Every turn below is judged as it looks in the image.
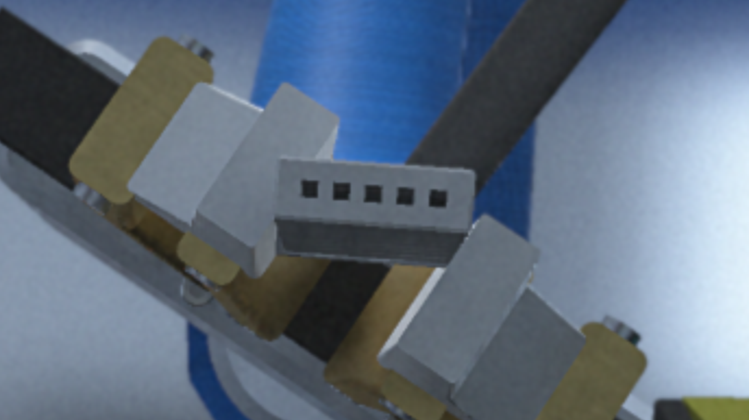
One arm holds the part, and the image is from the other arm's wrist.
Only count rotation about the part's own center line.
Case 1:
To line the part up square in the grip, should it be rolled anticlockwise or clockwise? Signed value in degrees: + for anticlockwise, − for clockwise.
-29

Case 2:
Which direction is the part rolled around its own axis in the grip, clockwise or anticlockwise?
Anticlockwise
